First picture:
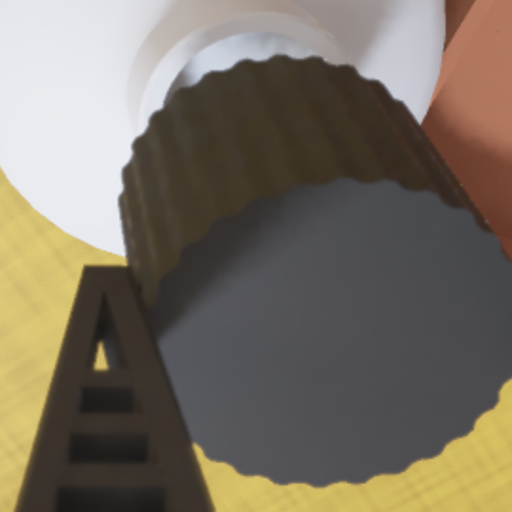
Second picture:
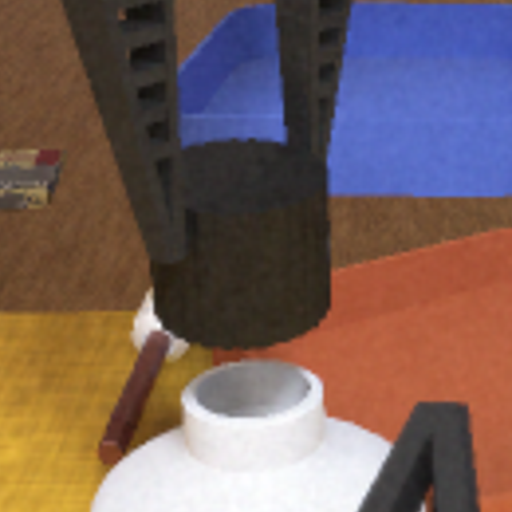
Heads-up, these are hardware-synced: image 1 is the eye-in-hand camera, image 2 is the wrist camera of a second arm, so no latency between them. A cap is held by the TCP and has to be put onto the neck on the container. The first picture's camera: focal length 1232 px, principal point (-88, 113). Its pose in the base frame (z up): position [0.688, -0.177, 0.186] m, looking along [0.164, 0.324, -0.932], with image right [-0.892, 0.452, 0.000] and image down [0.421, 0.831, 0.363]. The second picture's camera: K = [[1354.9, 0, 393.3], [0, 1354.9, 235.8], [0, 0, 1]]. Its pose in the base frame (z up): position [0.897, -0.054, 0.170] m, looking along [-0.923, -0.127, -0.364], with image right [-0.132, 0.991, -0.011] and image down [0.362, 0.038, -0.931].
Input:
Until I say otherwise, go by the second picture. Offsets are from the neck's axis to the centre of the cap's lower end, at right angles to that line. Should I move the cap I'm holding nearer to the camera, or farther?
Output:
I should move it farther.

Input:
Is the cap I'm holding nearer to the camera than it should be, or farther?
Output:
It's nearer than it should be.

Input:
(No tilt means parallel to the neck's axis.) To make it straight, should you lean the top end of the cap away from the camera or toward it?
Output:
away

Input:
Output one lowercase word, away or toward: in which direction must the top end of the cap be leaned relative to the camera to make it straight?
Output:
away

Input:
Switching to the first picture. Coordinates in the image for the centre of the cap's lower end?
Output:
(272, 195)

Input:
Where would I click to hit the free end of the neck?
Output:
(251, 119)

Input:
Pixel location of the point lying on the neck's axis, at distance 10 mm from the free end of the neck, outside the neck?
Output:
(274, 153)

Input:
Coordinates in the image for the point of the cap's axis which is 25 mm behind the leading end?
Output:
(329, 338)

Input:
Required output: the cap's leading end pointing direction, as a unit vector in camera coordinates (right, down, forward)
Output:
[0.07, -0.43, 0.90]

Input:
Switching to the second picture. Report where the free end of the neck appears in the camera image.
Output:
(252, 390)

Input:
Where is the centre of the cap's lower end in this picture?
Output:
(242, 303)

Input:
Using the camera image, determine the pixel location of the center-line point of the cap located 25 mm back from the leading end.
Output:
(236, 178)

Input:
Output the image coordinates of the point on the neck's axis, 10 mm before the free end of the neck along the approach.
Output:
(250, 342)

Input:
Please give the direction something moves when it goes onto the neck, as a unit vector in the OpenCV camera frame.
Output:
[0.01, 0.93, 0.36]

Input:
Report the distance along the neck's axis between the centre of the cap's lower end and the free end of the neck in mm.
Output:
18.9 mm

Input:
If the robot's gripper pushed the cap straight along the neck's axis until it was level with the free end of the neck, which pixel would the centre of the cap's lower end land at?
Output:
(247, 396)

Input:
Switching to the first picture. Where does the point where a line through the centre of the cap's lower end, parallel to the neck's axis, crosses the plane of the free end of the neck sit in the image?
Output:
(229, 127)

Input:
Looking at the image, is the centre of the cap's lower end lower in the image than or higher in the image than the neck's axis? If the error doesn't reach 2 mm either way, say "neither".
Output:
neither
